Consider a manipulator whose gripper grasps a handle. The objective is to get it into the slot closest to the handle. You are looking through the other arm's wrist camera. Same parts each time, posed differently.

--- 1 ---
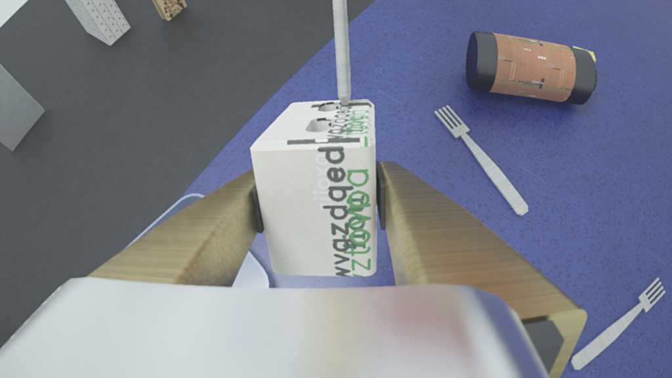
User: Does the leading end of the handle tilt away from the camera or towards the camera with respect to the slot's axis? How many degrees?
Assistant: 2 degrees towards
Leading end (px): [345, 103]
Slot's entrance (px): [329, 106]

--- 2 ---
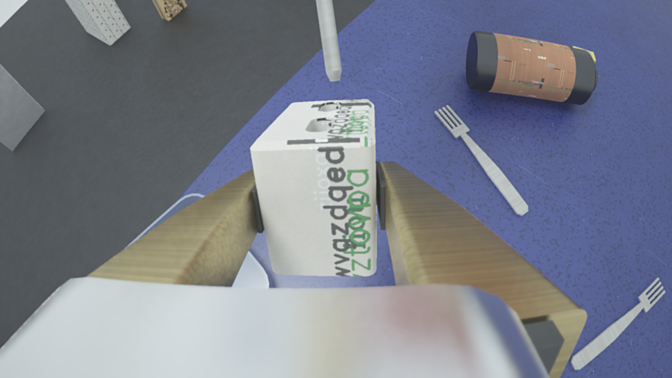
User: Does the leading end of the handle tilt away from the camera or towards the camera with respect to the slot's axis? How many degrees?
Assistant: 8 degrees towards
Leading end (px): [334, 80]
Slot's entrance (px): [329, 106]

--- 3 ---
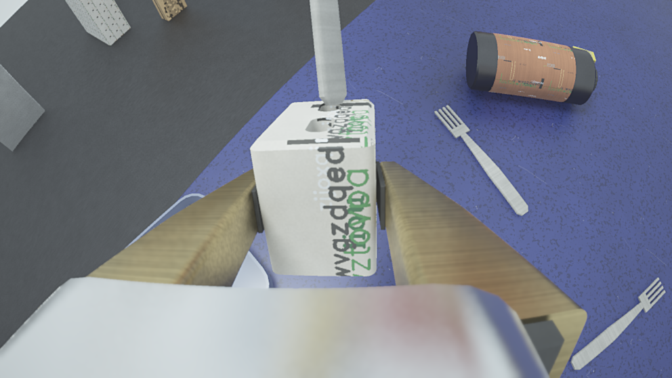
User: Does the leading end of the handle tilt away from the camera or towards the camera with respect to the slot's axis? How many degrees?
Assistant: 9 degrees towards
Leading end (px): [334, 104]
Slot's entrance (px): [329, 106]

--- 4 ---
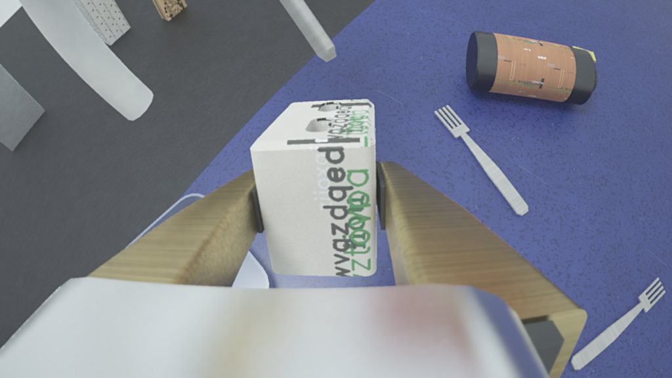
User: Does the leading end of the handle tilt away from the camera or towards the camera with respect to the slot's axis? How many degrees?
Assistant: 3 degrees towards
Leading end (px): [331, 59]
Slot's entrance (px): [329, 106]

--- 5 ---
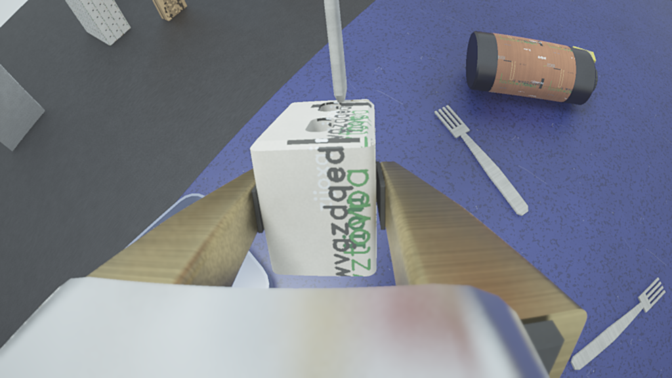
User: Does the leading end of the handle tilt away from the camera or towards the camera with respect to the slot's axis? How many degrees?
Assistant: 6 degrees away
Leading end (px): [341, 99]
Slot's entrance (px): [329, 106]

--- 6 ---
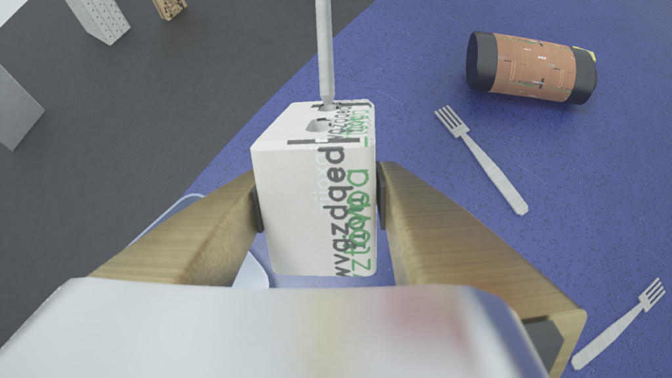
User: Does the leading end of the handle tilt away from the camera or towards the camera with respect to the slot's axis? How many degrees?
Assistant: 8 degrees towards
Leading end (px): [328, 104]
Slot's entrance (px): [329, 106]

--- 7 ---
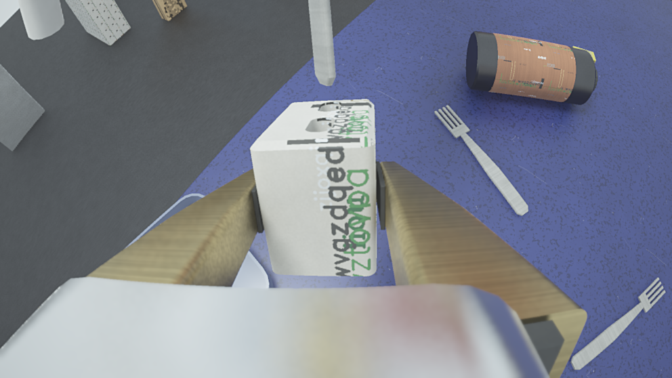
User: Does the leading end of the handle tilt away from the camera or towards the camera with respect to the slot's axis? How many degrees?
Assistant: 4 degrees away
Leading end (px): [325, 84]
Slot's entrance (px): [329, 106]

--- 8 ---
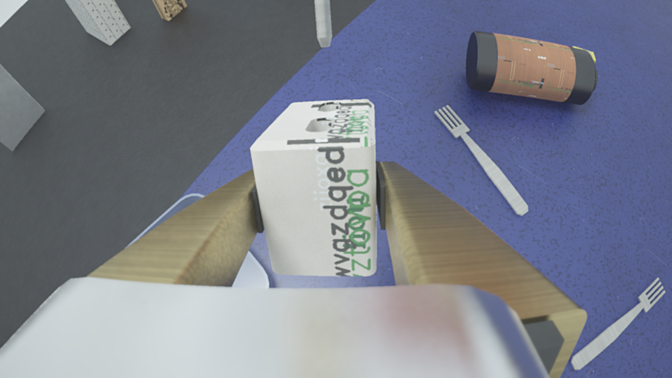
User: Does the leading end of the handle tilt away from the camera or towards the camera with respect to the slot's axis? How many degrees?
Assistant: 0 degrees
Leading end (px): [325, 46]
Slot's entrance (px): [329, 106]
